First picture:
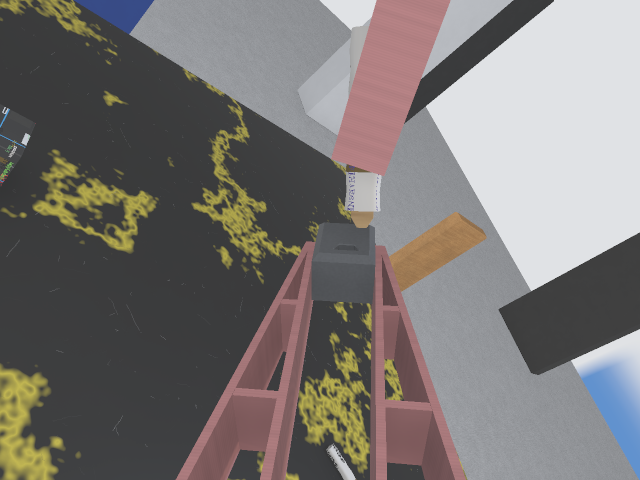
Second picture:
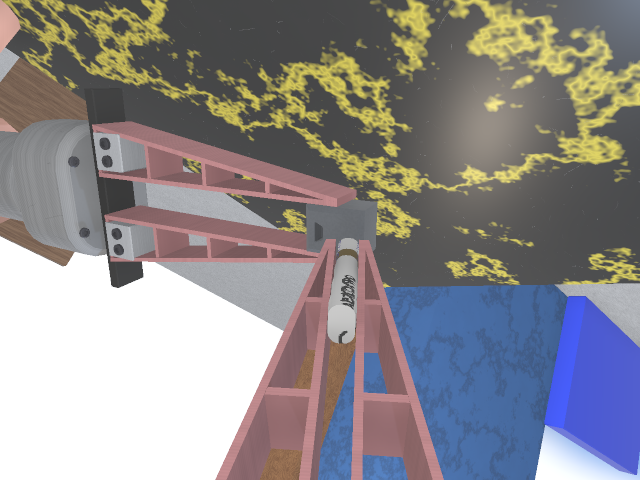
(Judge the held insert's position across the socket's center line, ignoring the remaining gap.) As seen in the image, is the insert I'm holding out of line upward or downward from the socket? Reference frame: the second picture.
downward

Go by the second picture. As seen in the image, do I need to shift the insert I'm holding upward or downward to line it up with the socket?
upward

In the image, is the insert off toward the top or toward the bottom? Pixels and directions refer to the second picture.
Bottom

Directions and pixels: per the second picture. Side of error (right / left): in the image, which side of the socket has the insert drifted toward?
Right

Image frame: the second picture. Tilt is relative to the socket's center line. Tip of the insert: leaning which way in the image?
Left

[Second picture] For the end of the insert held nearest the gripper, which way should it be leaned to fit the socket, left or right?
left

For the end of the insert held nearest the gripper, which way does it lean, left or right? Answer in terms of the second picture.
right
